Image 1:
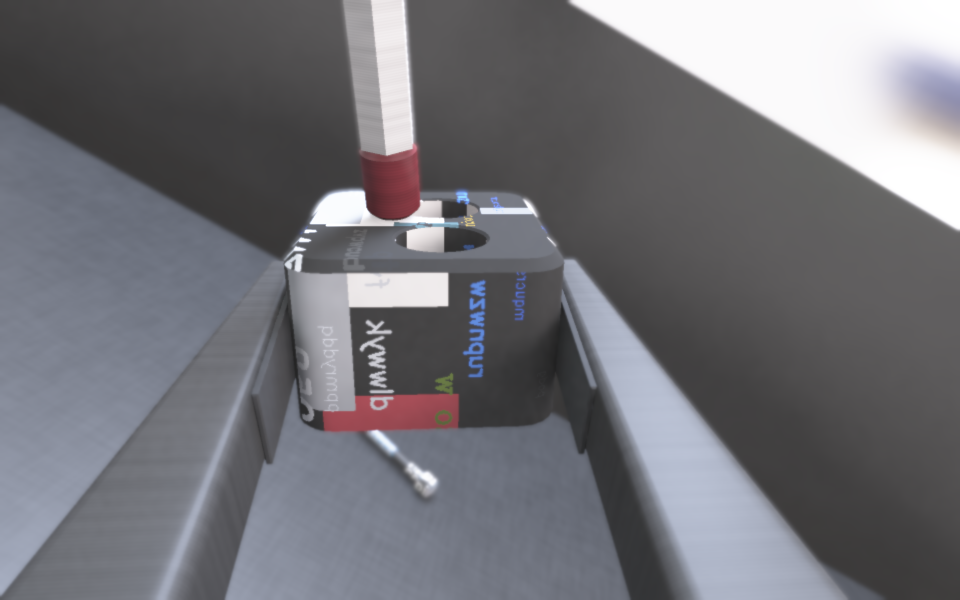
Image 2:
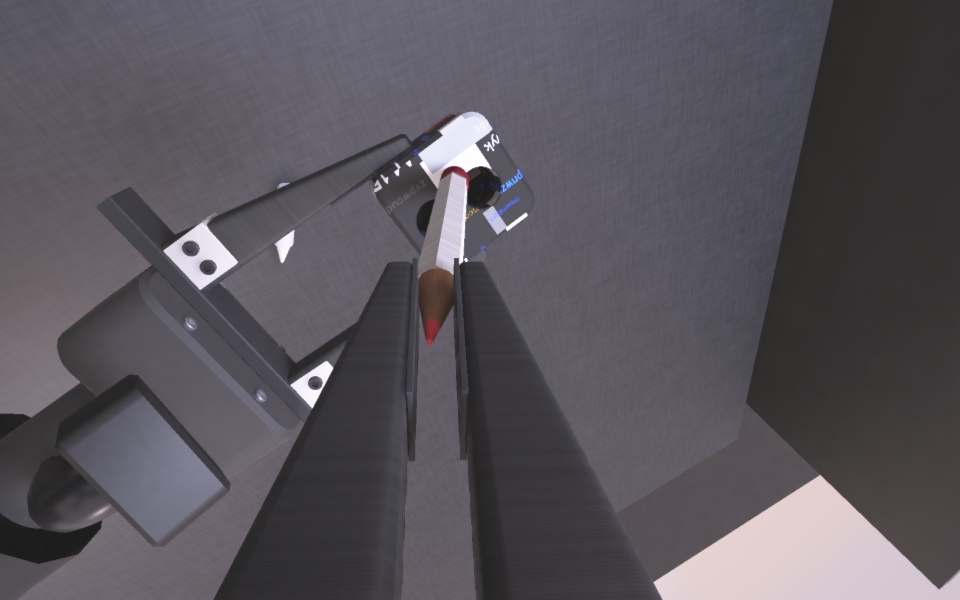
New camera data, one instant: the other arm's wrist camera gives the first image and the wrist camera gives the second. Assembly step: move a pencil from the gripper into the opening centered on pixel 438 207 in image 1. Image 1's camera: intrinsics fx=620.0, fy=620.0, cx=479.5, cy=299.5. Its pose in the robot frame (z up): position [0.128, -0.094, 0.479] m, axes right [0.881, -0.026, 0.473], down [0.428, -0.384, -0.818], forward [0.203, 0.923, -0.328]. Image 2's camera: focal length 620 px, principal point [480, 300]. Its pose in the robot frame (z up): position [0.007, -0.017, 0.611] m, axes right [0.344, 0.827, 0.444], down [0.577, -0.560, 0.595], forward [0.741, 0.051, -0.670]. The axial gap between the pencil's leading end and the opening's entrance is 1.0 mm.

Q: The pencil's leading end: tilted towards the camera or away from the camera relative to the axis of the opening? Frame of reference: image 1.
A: away
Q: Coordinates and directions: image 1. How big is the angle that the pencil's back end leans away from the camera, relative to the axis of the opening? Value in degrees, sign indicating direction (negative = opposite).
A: -15
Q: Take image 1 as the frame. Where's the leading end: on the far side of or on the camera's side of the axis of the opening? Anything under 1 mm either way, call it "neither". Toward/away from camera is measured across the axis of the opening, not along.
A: camera's side
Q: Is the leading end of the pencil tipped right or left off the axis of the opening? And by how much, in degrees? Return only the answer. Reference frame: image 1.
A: right, 3°
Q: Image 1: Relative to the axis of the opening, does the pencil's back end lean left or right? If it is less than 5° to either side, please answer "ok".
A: ok
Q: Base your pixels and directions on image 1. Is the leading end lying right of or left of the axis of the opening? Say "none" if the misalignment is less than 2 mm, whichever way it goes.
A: left
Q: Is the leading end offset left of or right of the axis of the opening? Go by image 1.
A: left
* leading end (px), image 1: [393, 210]
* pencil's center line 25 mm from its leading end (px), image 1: [379, 56]
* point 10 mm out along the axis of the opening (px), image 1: [438, 150]
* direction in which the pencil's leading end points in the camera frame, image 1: [0.00, 0.79, 0.61]
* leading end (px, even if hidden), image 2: [454, 179]
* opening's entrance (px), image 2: [481, 187]
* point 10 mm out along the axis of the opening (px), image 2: [488, 190]
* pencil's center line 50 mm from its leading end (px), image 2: [448, 219]
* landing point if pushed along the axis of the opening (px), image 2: [454, 178]
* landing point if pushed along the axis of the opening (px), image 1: [394, 216]
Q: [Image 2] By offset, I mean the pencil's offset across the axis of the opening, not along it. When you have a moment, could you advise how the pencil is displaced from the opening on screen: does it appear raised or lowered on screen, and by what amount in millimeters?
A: Raised, 3.1 mm
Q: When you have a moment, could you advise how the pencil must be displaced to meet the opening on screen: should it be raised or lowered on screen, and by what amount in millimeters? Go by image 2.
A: Lowered, 3.1 mm
